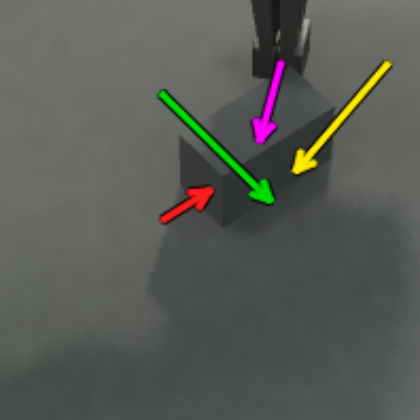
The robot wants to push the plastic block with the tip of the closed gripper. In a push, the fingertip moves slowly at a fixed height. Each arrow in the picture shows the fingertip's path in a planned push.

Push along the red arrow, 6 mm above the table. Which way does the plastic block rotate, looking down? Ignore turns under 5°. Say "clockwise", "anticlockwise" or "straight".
straight
